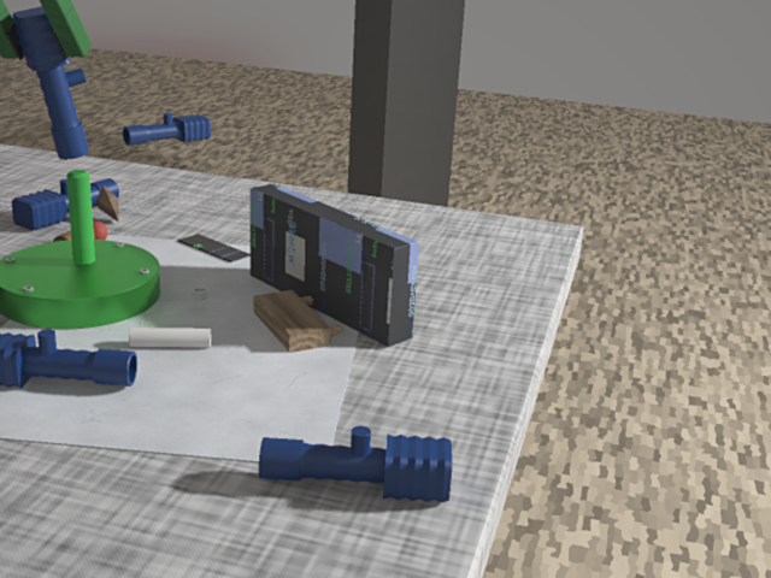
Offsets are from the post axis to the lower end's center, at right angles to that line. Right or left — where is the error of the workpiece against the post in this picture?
Left

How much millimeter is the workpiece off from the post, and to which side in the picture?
1.5 mm to the left

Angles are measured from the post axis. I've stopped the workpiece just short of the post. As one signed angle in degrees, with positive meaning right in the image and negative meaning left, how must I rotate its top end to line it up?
11°

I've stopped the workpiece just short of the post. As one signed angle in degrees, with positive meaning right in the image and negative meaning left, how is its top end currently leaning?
-11°

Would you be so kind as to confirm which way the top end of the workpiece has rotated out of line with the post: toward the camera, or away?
Toward

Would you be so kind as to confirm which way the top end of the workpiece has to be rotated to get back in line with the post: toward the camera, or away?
Away
